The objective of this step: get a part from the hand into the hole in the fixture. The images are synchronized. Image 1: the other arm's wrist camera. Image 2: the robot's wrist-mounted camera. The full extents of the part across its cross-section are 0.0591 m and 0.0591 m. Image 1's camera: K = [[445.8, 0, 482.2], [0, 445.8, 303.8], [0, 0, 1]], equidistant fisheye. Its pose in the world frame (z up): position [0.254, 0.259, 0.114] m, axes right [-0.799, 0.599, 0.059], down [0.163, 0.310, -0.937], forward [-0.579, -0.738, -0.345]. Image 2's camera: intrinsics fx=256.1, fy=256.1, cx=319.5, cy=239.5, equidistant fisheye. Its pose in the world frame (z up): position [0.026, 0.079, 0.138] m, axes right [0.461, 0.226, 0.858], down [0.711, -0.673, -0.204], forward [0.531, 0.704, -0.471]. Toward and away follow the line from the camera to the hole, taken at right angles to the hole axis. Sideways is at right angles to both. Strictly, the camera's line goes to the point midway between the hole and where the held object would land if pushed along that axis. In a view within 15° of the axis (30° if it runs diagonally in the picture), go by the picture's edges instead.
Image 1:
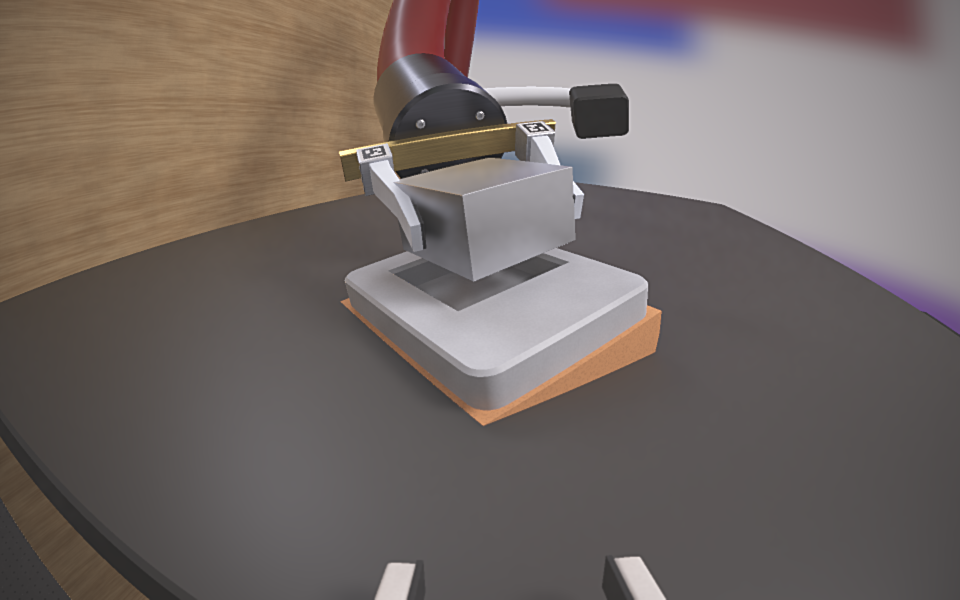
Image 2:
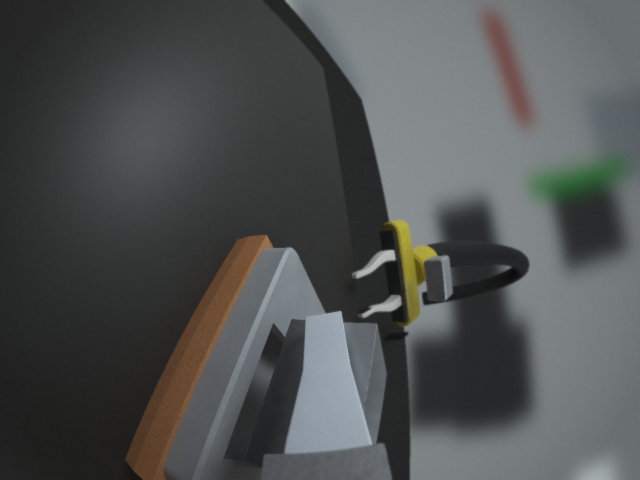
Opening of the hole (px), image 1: (475, 265)
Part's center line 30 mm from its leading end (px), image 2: (363, 415)
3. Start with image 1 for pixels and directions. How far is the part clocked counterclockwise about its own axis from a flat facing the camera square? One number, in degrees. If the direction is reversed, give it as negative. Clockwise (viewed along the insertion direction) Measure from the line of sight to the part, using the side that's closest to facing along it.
+36
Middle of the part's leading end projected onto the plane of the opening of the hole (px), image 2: (277, 400)
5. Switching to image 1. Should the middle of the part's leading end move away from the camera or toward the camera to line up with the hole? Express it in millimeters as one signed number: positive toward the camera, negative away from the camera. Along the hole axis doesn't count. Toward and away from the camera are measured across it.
+0.8
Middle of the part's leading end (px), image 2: (296, 404)
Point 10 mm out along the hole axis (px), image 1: (472, 246)
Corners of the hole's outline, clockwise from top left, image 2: (273, 328), (313, 374), (287, 466), (226, 460)
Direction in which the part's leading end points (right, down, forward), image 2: [-0.94, 0.05, 0.35]
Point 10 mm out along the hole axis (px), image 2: (299, 413)
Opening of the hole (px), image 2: (280, 409)
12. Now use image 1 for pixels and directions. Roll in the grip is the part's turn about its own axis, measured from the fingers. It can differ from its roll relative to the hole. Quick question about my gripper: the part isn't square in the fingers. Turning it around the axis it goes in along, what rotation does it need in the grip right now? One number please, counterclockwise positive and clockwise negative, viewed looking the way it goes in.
-20°
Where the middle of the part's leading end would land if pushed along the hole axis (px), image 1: (489, 263)
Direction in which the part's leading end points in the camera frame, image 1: [0.11, 0.88, 0.46]
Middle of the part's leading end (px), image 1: (486, 244)
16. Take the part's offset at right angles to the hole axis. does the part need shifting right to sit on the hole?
no
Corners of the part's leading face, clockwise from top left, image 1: (403, 249), (496, 218), (575, 240), (473, 281)
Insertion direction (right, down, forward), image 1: [0.11, 0.88, 0.46]
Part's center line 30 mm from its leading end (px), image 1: (479, 182)
